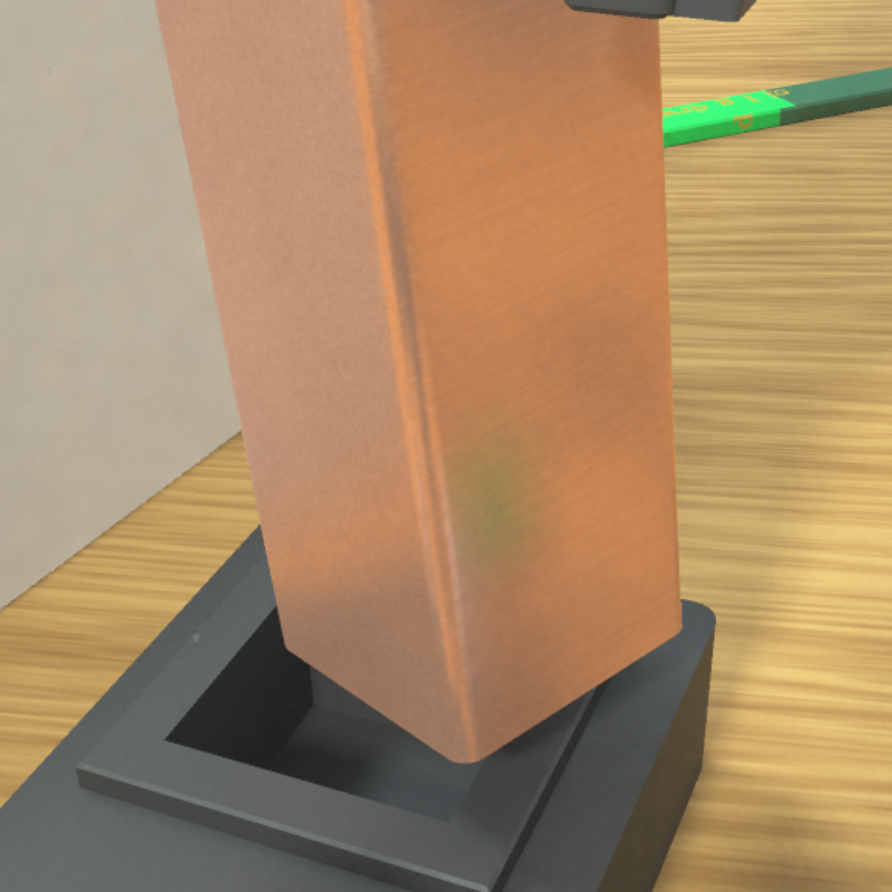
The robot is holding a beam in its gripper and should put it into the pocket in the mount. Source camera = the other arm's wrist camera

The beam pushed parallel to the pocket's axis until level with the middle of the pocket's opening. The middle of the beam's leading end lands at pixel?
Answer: x=478, y=694

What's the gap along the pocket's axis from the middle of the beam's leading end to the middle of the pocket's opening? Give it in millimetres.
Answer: 8.0 mm

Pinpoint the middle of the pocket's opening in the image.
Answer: x=367, y=685

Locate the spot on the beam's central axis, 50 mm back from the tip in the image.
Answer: x=420, y=156

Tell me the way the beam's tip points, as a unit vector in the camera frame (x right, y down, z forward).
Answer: [0.15, 0.85, 0.51]

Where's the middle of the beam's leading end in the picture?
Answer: x=478, y=633

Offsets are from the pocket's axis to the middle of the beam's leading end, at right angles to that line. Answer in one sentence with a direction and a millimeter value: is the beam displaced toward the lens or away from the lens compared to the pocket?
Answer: It is displaced 2.2 mm toward the lens.

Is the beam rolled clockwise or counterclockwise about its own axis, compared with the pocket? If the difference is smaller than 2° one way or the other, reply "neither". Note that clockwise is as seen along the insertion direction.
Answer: clockwise

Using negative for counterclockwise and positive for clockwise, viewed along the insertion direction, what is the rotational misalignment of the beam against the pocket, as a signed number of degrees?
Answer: +27°

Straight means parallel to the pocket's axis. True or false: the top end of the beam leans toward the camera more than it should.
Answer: False

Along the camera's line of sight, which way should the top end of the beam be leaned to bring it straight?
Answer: Toward the camera

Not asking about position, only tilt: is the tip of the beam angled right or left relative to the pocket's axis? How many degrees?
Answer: right, 5°

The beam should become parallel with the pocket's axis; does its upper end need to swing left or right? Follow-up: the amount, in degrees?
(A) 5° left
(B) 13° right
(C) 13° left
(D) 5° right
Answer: D

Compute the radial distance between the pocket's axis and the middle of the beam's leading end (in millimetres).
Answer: 12.0 mm
